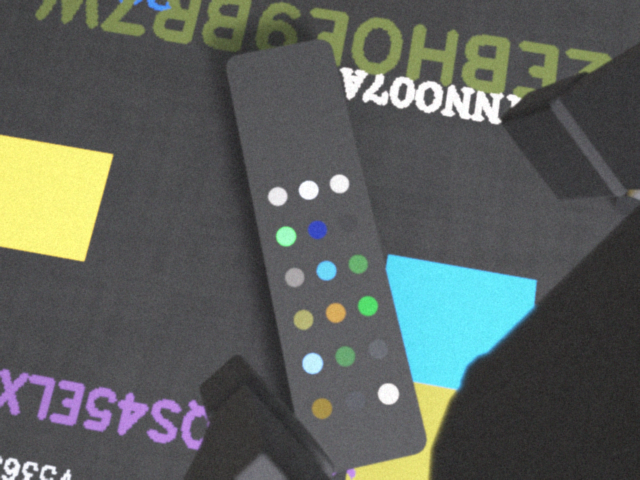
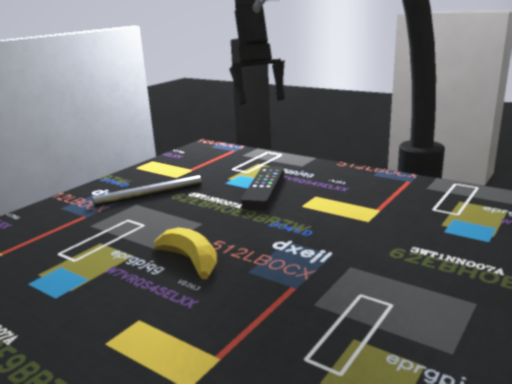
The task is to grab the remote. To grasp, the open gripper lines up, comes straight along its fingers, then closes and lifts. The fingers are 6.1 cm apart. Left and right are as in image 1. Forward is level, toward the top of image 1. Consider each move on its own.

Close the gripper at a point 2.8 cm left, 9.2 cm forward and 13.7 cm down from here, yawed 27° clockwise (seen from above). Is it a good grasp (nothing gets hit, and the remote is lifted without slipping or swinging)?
Yes.

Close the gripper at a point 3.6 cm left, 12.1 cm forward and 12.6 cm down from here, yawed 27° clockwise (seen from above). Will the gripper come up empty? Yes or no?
Yes

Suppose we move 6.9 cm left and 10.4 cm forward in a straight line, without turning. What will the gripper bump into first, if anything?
Nothing

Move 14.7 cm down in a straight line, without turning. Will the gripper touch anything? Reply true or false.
true

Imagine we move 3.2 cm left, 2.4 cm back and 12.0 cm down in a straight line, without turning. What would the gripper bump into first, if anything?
Nothing

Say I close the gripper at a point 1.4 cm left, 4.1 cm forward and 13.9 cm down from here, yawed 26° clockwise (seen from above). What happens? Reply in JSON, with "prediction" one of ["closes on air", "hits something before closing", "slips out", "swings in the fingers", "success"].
{"prediction": "success"}

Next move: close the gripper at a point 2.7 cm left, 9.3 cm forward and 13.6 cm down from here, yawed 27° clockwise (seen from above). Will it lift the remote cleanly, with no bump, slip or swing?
Yes

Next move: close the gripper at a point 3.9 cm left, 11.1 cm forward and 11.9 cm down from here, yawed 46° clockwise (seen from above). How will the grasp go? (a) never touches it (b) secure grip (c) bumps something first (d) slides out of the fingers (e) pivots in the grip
a

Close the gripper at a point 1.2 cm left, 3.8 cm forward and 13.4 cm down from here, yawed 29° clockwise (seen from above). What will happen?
It's held firmly, and lifts cleanly.

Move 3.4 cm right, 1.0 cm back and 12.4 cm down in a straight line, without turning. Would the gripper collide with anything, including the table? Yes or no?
No

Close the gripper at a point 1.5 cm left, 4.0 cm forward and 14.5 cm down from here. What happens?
A finger hits the remote on the way in.

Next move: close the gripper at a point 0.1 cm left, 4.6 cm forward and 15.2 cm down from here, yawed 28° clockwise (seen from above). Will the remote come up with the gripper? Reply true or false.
false

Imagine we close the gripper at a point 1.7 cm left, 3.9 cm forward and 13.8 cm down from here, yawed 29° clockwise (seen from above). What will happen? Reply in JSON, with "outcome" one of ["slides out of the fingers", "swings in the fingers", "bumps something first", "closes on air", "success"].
{"outcome": "success"}

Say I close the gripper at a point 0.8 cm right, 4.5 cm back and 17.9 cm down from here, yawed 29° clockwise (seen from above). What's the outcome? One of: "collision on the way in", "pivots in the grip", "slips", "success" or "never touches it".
collision on the way in
